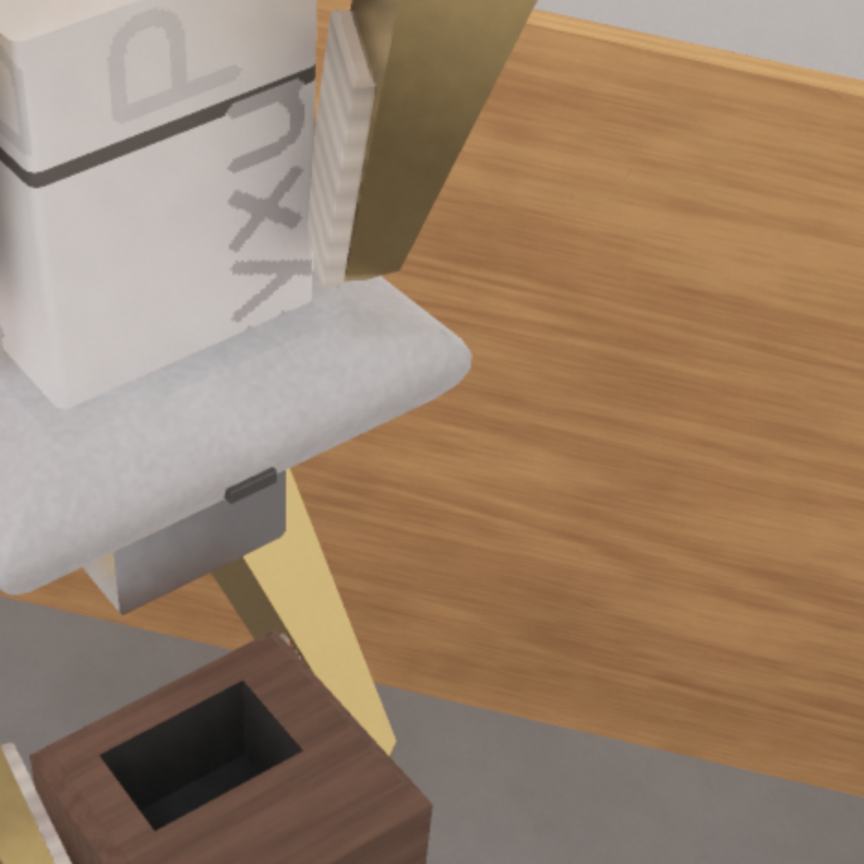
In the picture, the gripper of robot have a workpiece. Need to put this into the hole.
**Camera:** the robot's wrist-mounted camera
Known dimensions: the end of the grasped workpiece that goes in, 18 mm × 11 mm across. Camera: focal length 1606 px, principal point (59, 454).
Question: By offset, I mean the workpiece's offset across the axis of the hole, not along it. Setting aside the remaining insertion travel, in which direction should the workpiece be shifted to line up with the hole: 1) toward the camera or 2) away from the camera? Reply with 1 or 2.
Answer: 1
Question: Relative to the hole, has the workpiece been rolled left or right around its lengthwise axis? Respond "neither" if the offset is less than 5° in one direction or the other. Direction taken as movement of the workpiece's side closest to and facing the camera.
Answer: neither
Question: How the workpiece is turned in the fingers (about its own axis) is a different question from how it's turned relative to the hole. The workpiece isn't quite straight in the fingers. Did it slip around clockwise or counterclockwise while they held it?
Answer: It slipped around counterclockwise, 25 degrees.
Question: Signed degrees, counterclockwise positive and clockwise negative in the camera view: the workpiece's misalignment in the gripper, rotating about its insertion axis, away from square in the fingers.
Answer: 25°
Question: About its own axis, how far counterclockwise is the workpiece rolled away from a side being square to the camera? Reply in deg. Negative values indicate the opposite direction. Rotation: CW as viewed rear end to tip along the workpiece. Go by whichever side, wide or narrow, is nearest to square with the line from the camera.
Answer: +29
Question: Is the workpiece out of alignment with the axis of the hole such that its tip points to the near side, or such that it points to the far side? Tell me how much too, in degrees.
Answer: 0°
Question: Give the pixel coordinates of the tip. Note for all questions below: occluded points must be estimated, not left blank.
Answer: (172, 542)
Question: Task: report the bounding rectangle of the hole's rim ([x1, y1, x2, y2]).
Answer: [98, 680, 303, 831]
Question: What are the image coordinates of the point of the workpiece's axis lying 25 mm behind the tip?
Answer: (158, 332)
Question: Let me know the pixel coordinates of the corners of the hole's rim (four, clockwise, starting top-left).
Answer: (98, 755), (242, 680), (303, 750), (154, 831)
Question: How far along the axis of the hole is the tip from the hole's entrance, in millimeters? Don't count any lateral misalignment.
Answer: 29.4 mm
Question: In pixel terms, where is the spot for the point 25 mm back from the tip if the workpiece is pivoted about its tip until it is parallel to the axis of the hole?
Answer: (160, 333)
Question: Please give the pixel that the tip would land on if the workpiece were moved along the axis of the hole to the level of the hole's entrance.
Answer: (184, 733)
